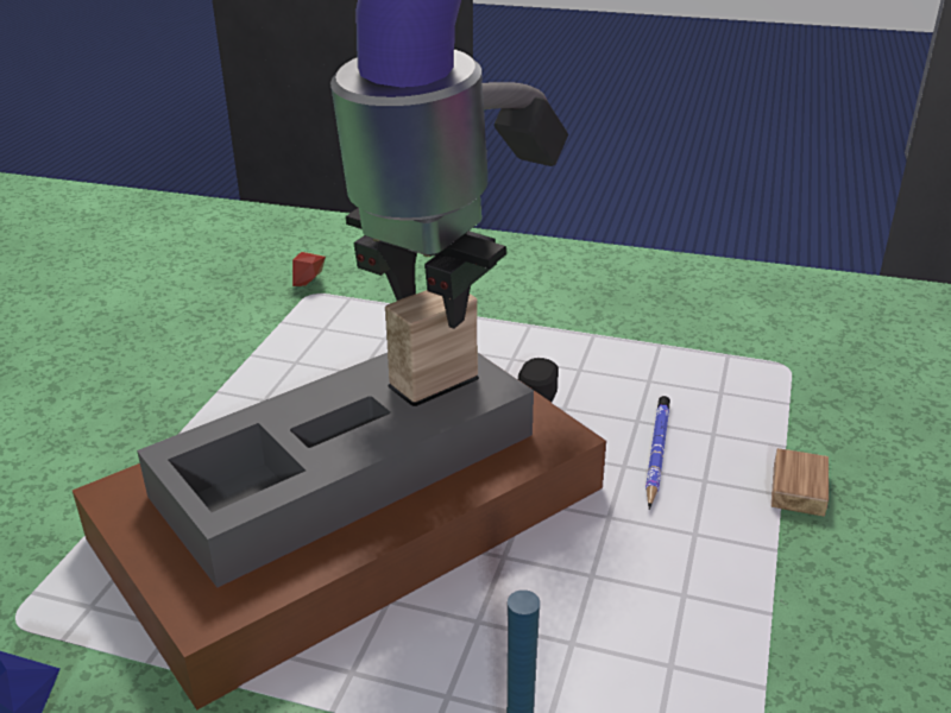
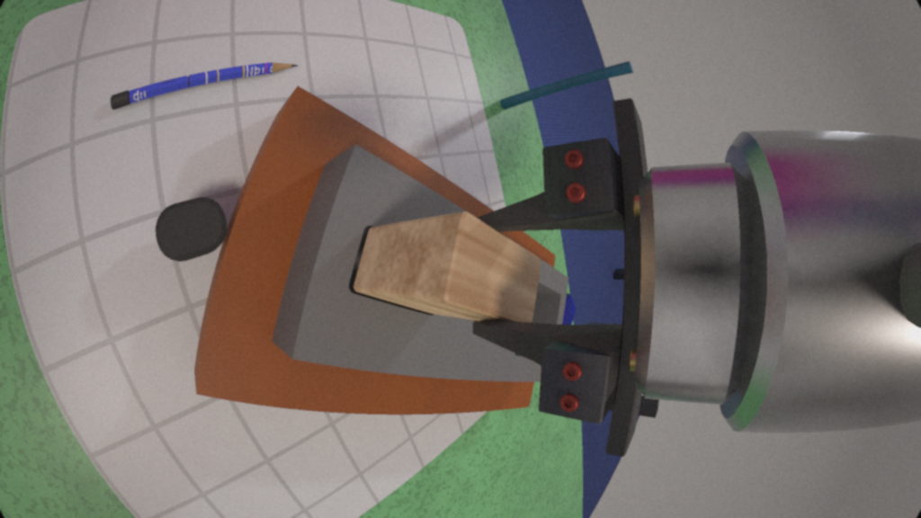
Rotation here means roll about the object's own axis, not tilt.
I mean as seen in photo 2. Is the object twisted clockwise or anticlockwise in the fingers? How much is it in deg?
Clockwise, 17°
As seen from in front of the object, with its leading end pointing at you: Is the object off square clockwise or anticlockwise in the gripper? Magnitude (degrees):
Anticlockwise, 17°
